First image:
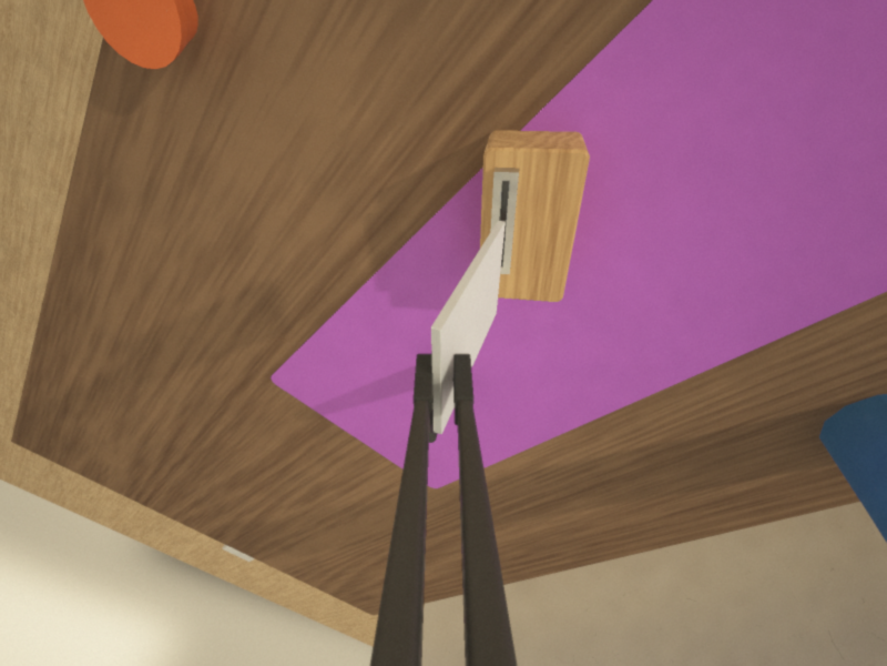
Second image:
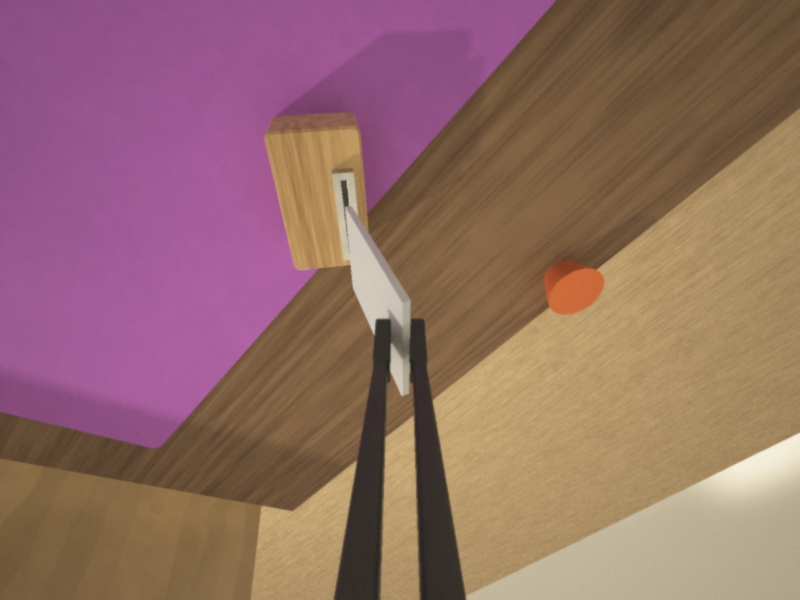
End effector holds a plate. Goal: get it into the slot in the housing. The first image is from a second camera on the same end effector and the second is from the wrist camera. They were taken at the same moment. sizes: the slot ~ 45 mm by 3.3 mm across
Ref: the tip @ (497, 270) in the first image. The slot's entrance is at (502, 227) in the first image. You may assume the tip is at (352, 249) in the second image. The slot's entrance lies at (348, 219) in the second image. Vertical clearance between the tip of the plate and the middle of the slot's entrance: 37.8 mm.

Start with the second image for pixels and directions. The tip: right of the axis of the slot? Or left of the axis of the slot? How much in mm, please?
0.0 mm
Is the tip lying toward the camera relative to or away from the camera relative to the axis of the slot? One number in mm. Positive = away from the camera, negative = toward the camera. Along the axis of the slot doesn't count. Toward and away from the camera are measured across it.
-2.7
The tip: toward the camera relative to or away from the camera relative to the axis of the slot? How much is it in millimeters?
Toward, 2.7 mm
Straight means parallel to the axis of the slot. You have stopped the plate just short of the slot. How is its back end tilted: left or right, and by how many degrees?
Right, 11°
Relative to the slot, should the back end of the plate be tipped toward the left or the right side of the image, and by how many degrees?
Toward the left side, 11 degrees
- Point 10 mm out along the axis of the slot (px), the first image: (501, 235)
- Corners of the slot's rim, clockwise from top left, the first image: (502, 180), (509, 181), (502, 267), (496, 267)
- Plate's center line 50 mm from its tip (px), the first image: (460, 341)
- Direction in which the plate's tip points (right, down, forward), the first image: [0.34, -0.59, 0.73]
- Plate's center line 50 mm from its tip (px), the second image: (384, 312)
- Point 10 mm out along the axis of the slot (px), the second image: (349, 228)
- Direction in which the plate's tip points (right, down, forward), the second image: [-0.34, -0.58, 0.74]
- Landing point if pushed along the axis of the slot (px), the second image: (347, 215)
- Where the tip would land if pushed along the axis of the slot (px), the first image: (502, 232)
